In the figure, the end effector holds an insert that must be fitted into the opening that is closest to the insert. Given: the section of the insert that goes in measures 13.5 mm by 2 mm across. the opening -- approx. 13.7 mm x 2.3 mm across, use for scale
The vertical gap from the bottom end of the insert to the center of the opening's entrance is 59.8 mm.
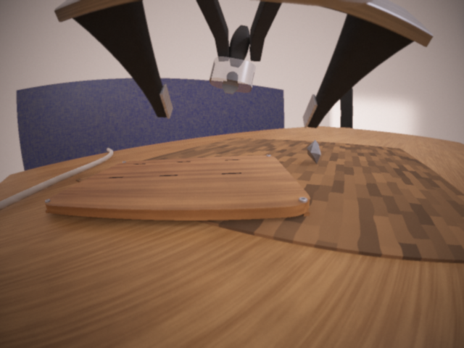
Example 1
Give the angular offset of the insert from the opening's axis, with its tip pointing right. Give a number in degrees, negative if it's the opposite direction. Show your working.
Tip at (228, 93)
50 mm back along its center line: (240, 42)
If it were straight, that would be at (226, 38)
The difference has a component of 13.7 px right
At about 1.14 px/mm, that's 13.7 / 1.14 = 12.0 mm
Its tail end leans asin(12.0 / 50) = 14° that way, so its tip points left
Answer: -14

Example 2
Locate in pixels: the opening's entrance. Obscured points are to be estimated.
(232, 159)

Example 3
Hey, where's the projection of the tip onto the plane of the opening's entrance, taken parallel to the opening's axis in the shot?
(231, 162)
